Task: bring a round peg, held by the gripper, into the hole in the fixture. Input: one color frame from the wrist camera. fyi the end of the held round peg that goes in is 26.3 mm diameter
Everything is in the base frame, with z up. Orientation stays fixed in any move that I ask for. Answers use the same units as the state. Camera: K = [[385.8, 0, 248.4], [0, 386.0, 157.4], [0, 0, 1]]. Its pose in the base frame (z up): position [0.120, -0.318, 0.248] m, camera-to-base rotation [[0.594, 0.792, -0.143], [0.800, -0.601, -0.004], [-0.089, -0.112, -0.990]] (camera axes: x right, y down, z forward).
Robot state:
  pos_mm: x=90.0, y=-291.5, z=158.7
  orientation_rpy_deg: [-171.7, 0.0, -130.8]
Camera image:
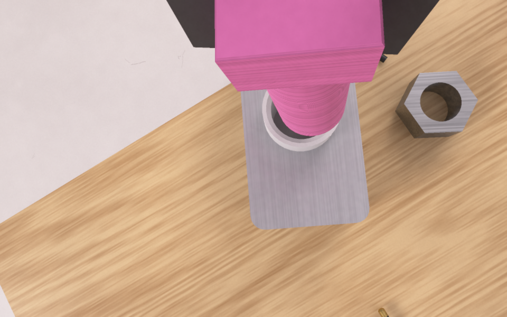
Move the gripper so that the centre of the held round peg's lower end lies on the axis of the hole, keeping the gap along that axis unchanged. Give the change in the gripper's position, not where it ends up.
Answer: x=-3.0, y=-1.7, z=0.0
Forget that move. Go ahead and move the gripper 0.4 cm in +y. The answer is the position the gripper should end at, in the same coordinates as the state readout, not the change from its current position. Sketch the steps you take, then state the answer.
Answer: Now at x=90.0, y=-291.5, z=158.7
Move by x=0.0, y=4.0, z=0.0
x: 90.0 + 0.0 = 90.0
y: -291.5 + 4.0 = -287.5
z: 158.7 + 0.0 = 158.7
Answer: x=90.0, y=-287.5, z=158.7
